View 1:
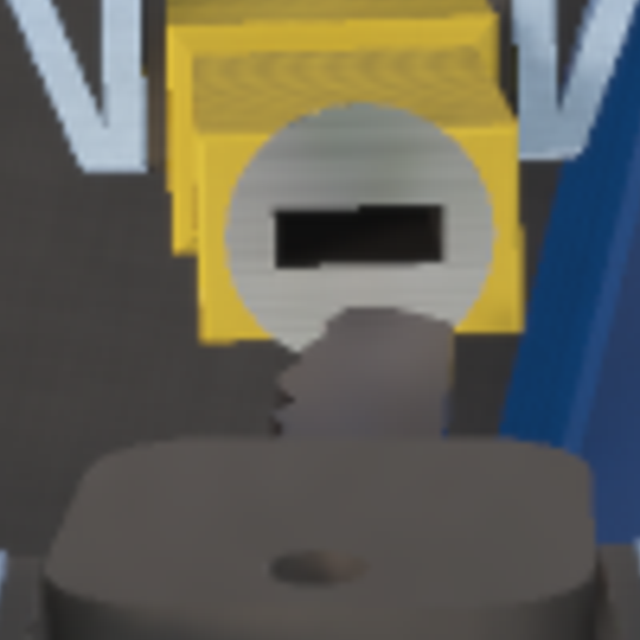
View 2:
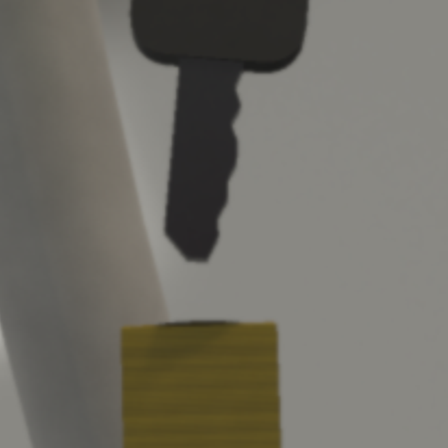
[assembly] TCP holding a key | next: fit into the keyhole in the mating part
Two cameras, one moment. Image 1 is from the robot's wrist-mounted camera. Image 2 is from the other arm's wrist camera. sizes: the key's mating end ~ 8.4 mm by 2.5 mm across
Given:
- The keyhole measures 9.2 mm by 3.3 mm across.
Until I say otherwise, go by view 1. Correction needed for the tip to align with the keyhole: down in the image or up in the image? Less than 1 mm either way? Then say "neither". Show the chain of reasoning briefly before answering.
Tip at [372, 332], keyhole at [359, 235]
Gap along the axis ≈ 9.1 mm
Pushed straight in, it lands at [361, 288]
Its miss has a component of 52.5 px down in the image
Scale that way ≈ 18.21 px/mm
Offset = 52.5 / 18.21 = 2.9 mm
Answer: up

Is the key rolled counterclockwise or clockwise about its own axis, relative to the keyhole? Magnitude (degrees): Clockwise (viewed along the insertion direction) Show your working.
Across its tip, its midline runs from [347, 332] to [397, 332]
Matched to the keyhole, that would run from [347, 332] to [397, 332]
So it's rolled about 0°
Answer: 0°

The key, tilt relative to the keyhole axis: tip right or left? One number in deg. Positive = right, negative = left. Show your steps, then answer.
Tip at [372, 332]
30 mm back along its center line: [336, 519]
If it were straight, that would be at [417, 517]
The difference has a component of 81.0 px left
At about 23.95 px/mm, that's 81.0 / 23.95 = 3.4 mm
Its back end leans asin(3.4 / 30) = 7° that way, so its tip points right
Answer: 7

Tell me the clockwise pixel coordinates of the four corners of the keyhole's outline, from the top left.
[273, 208], [445, 203], [446, 262], [274, 268]

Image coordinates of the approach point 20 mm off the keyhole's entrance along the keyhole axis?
[385, 332]

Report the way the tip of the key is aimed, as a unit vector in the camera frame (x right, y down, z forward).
[0.08, -0.18, 0.98]

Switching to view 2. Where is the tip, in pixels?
[197, 260]

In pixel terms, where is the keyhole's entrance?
[199, 331]

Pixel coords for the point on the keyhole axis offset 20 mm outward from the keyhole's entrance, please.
[194, 162]

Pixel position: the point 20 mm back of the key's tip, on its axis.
[211, 97]

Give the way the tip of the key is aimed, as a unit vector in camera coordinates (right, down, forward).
[-0.09, 0.99, -0.10]

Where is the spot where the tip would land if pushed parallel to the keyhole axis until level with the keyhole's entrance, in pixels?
[199, 335]
